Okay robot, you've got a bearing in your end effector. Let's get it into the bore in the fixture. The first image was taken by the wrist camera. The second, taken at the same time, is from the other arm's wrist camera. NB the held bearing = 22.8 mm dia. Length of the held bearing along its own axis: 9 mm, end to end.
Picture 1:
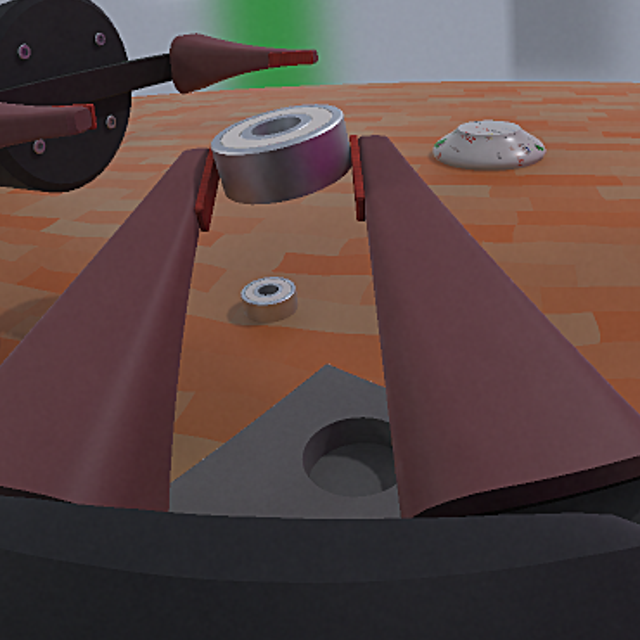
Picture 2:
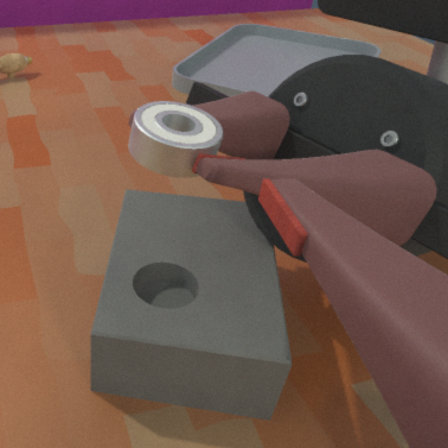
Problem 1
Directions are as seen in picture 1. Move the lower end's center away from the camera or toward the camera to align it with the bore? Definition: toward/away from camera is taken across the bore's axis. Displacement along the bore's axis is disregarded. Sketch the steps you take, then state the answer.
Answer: Picture 1: lower end at (287, 173), bore at (357, 454)
Picture 2: lower end at (170, 151), bore at (165, 284)
Let g be the gap along the axis, d the offset away from picture 1's camera, and s the offset to the right in picture 1
s ≈ -6.2 mm
In picture 1 it looks 47.0 mm out along the axis: 0.67 g + 0.74 d + 0.03 s = 47.0
In picture 2 it looks 34.5 mm out along the axis: 0.72 g - 0.49 d + 0.49 s = 34.5
Solving: g = 59.1 mm, d = 10.2 mm
=> Toward
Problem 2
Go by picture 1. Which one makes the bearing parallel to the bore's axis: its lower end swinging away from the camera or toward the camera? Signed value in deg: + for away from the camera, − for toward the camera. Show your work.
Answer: If it were straight, the bearing would be seen about 73° from end-on
It's seen about 69° from end-on
Its rear end leans 73 - 69 = 4° toward the camera, so its lower end points away from the camera
=> -4
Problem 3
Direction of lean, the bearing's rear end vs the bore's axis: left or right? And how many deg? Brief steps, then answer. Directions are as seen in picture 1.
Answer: Lower end at (287, 173)
10 mm back along its center line: (274, 118)
If it were straight, that would be at (281, 116)
The difference has a component of 7.4 px left
At about 5.97 px/mm, that's 7.4 / 5.97 = 1.2 mm
Its rear end leans asin(1.2 / 10) = 7° that way, so its lower end points right
=> Left, 7 degrees
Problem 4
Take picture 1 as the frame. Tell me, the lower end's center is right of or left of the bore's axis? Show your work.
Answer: Lower end at (287, 173), bore at (357, 454)
Gap along the axis ≈ 58.8 mm
Pushed straight in, it lands at (324, 425)
Its miss has a component of 29.0 px left
Scale that way ≈ 4.65 px/mm
Offset = 29.0 / 4.65 = 6.2 mm
=> Left
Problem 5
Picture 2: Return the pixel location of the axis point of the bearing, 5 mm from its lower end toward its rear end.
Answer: (175, 135)
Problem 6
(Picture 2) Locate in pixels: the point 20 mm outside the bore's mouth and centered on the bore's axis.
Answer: (171, 240)
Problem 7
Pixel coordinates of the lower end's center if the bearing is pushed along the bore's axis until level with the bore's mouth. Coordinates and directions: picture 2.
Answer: (153, 307)
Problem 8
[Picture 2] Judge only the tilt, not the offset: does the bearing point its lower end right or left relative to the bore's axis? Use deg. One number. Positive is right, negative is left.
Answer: -8
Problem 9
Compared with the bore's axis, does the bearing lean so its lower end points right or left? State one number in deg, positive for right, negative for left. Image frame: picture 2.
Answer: -8
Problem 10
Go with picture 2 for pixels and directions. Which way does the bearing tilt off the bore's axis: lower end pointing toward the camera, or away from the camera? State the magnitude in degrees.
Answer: Away, 2 degrees
